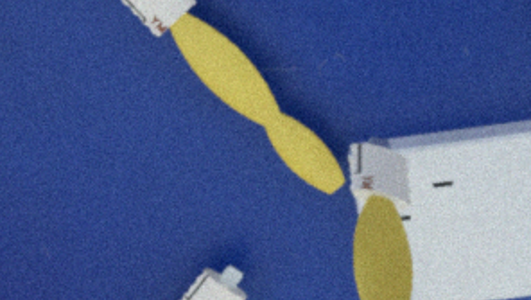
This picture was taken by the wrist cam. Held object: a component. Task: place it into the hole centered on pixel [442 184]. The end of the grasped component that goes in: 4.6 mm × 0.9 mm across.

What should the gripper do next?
Swing the component's tail end 20° toward the camera, pivoting on its tip. Twist it 30° counterclockwise, as seen from its tail end. Shift the component 14.1 mm right and 16.7 mm away from the camera. Then slide it straight in.
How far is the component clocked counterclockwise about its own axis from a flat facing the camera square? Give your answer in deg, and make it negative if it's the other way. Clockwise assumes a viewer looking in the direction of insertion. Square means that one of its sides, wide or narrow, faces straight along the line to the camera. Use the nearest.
-23
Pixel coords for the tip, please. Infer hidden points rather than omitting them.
[379, 139]
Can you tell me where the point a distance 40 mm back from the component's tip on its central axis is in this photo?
[383, 280]
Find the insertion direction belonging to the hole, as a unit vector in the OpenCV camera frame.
[0.05, -0.28, 0.96]
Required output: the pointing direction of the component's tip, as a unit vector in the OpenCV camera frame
[0.00, -0.58, 0.81]
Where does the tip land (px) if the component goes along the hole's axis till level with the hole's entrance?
[380, 119]
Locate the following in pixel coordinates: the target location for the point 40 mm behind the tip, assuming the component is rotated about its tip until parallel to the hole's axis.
[373, 218]
